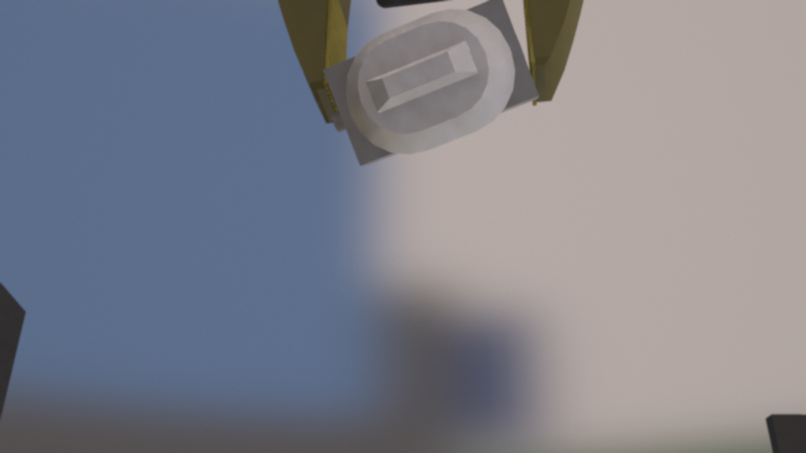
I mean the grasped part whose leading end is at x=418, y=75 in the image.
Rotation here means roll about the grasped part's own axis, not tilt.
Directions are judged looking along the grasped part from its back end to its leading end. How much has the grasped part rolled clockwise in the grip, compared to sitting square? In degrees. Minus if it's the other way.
+16
